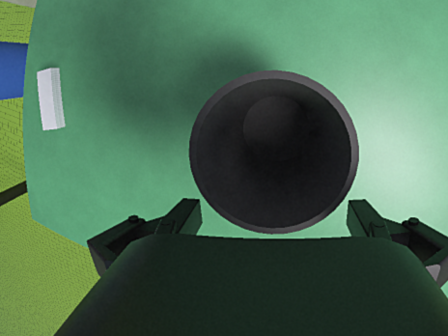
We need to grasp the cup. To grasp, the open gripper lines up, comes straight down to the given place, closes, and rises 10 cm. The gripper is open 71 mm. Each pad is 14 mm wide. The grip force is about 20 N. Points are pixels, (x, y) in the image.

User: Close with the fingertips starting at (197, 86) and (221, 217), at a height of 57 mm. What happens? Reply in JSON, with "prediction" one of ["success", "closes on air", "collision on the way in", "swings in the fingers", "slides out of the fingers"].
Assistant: {"prediction": "slides out of the fingers"}
